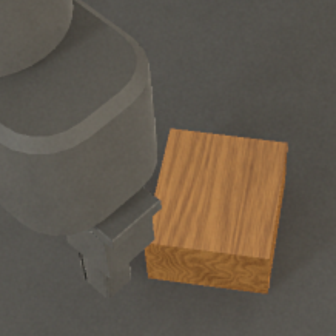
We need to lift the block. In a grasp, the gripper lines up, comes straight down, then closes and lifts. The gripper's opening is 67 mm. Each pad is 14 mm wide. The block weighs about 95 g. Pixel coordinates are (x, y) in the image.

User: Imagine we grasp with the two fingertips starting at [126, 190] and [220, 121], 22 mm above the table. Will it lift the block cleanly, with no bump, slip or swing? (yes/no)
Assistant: no
